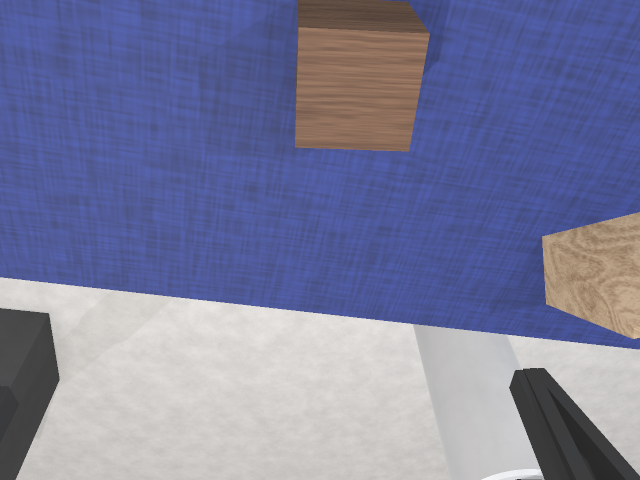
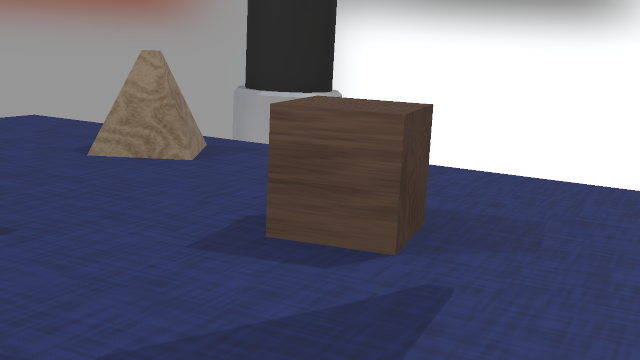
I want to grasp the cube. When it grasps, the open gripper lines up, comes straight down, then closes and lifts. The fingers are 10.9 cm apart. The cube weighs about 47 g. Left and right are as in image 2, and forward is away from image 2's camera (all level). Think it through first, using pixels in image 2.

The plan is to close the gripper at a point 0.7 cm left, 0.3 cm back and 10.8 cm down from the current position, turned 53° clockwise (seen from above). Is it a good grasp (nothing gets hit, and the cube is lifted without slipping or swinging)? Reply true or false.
Open fingertips: (368, 105) and (532, 145)
Their height above the table: 3.7 cm
Way in: clear.
The fingers overlap it by 0.6 cm from their tips.
They meet a corner or a slope.
That's too steep for friction to hold.
Answer: false
